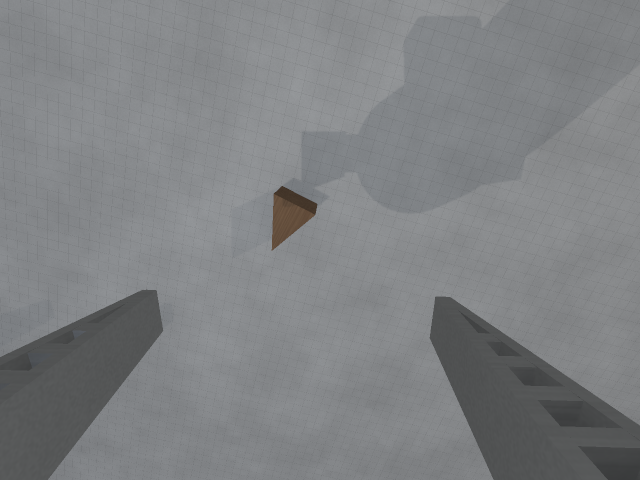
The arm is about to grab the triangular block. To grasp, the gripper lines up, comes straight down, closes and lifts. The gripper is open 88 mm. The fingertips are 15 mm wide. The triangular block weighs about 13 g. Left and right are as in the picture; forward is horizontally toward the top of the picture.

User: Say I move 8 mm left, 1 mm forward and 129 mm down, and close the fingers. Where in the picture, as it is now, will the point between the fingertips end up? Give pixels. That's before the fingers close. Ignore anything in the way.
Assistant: [302, 217]

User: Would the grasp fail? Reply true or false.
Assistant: false
